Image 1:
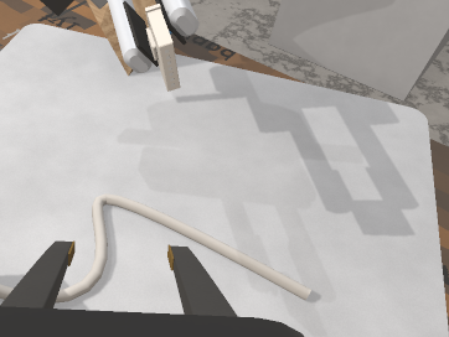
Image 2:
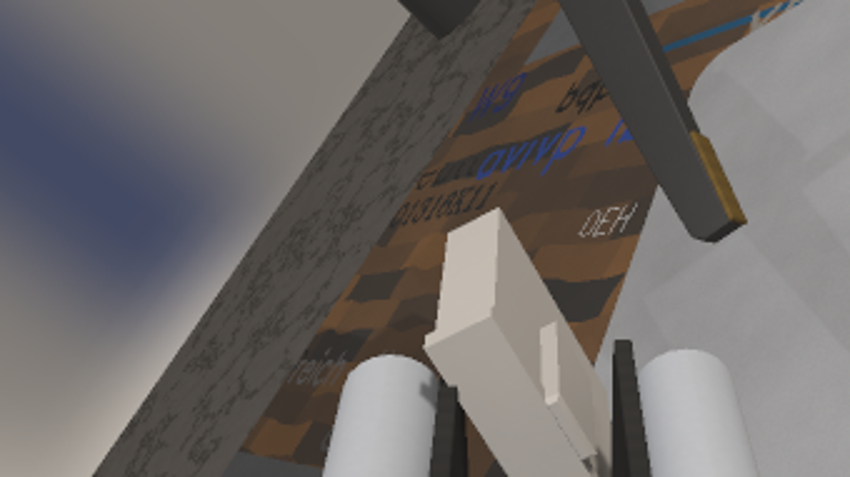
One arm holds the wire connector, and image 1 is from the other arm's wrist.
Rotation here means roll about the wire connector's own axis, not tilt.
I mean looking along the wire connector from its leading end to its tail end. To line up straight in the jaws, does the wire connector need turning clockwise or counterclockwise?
Counterclockwise
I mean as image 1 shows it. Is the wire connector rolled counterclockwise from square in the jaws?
No
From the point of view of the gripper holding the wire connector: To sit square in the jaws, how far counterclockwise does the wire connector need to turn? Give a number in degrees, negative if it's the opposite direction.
-27.2
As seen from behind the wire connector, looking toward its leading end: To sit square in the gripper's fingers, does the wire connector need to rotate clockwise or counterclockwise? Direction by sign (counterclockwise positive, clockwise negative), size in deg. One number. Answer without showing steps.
-27.2
